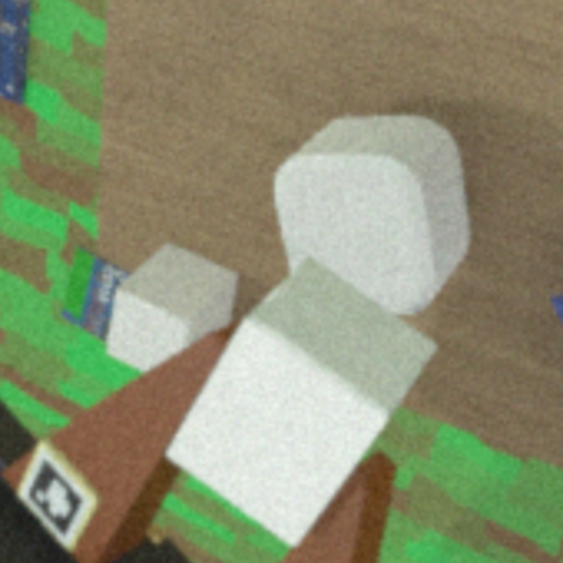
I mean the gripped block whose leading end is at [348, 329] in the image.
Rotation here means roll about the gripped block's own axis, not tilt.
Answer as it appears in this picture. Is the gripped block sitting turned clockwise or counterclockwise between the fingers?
counterclockwise

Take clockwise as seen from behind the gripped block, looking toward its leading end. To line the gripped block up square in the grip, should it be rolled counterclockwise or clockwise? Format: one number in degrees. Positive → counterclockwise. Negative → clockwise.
15

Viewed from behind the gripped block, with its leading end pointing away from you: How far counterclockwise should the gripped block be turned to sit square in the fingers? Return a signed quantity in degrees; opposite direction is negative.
15

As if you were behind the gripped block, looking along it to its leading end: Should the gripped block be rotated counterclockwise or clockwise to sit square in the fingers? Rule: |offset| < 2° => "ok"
counterclockwise
